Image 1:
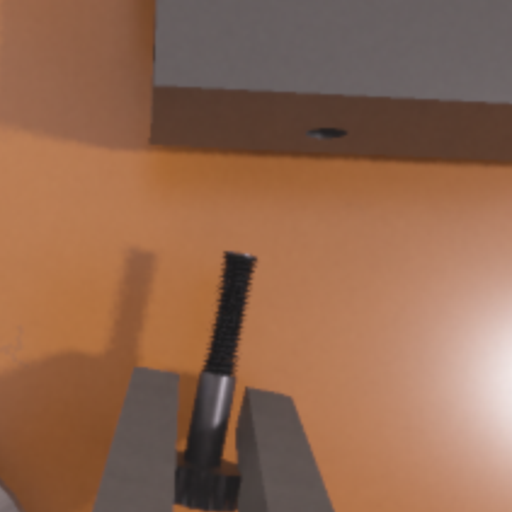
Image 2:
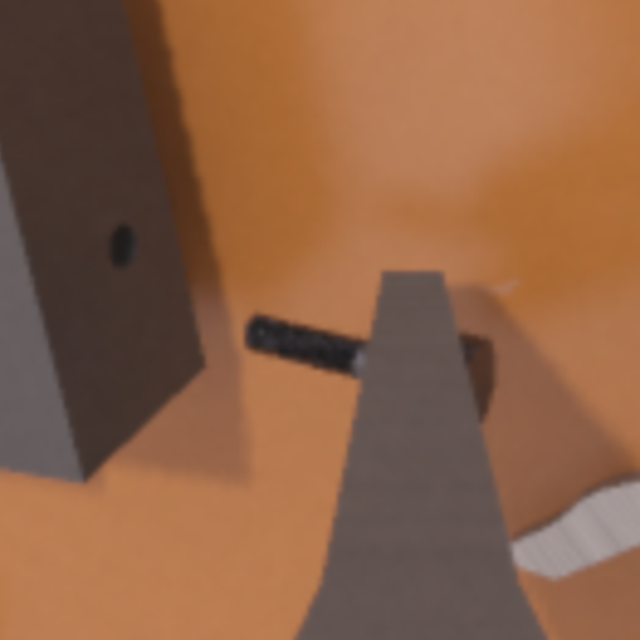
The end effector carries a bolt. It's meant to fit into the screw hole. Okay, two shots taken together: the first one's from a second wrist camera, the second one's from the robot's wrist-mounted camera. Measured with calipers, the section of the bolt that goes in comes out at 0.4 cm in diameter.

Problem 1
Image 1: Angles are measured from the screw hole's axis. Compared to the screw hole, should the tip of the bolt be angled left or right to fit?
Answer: Left.

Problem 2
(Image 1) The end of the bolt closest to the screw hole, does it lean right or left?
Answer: It leans right.

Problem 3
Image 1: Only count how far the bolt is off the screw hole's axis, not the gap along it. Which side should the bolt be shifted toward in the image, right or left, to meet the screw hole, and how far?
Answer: Right, 9.2 mm

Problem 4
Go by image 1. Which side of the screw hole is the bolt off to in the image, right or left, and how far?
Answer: Left, 9.2 mm

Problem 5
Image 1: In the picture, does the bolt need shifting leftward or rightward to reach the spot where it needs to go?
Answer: It needs shifting rightward.
